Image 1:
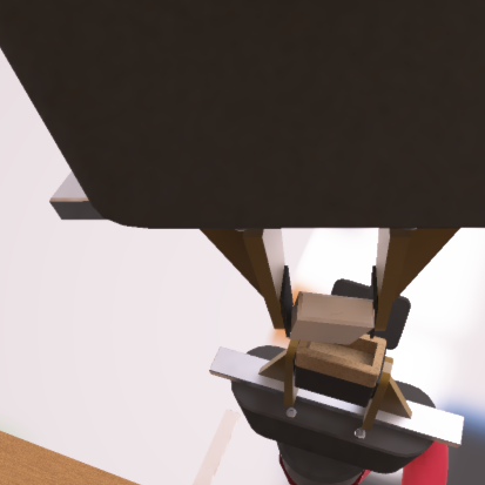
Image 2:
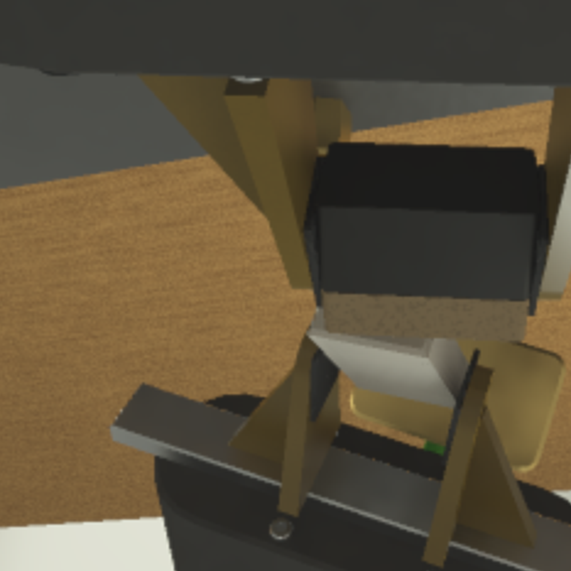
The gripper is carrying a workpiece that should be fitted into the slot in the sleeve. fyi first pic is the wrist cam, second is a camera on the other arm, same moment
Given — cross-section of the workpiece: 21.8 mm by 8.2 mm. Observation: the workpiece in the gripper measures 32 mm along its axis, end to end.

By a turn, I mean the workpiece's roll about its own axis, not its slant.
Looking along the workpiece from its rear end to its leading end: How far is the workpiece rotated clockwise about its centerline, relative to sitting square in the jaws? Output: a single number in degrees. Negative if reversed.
3
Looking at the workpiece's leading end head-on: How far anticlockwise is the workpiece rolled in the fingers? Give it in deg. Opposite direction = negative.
3
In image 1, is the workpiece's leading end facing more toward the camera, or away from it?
away
